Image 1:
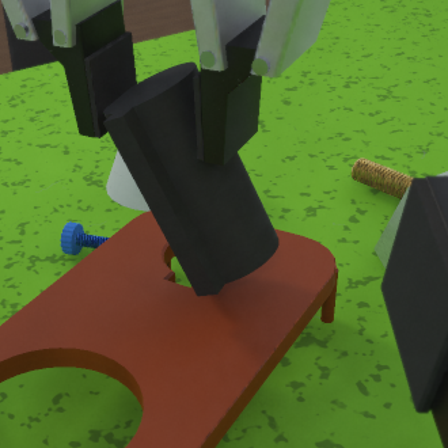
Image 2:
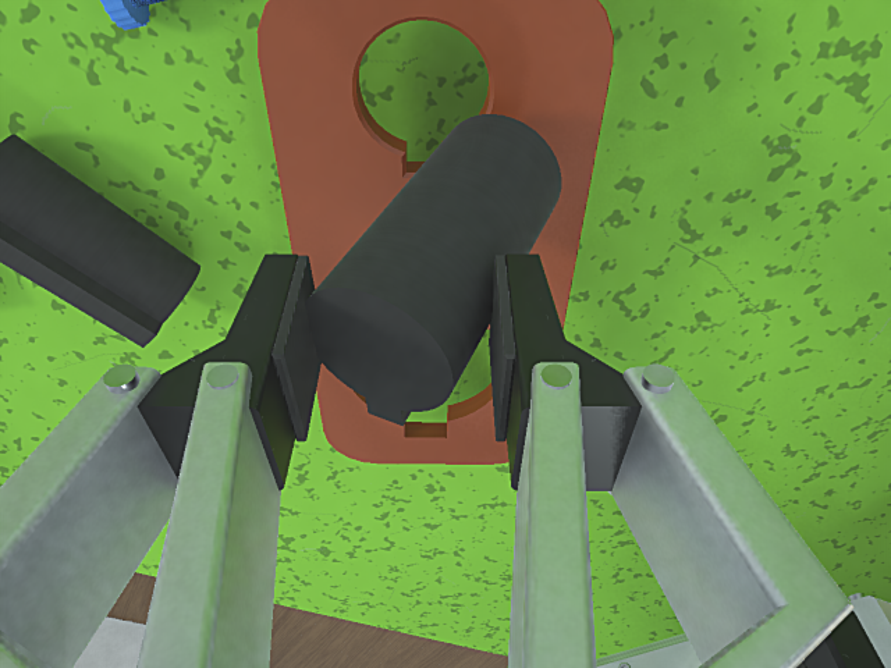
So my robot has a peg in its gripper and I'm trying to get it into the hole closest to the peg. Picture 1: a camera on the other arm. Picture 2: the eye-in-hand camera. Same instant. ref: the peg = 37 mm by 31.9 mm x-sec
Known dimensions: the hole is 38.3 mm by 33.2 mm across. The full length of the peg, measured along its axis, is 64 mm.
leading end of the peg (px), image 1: [235, 258]
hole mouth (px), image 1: [208, 252]
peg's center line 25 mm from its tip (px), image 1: [203, 195]
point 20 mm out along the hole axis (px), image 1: [207, 205]
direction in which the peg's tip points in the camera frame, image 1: [0.45, 0.80, 0.39]
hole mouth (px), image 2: [423, 93]
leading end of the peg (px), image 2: [499, 174]
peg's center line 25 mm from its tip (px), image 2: [459, 232]
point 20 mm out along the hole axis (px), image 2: [420, 127]
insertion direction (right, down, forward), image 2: [0.00, -0.66, 0.75]
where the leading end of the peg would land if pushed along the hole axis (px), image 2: [496, 153]
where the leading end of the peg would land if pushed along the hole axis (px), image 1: [235, 287]

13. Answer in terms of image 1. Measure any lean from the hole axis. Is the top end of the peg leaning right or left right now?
Left

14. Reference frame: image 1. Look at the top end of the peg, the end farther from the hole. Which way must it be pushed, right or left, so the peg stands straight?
Right

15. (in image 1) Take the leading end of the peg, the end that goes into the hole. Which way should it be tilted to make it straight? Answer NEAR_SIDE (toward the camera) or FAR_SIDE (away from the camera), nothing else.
FAR_SIDE

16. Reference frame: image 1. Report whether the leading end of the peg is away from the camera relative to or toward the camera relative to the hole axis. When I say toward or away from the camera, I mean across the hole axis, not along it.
toward

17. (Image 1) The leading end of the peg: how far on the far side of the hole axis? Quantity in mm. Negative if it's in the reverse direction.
-23

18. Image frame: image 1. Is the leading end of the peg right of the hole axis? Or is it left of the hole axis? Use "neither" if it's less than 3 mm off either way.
right

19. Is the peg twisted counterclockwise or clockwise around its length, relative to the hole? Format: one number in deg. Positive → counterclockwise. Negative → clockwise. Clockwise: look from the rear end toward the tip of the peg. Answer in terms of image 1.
1

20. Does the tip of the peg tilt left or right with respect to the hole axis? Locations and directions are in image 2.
right

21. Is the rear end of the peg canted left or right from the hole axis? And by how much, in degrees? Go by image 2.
25° left

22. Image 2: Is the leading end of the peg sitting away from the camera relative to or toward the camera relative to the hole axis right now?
away
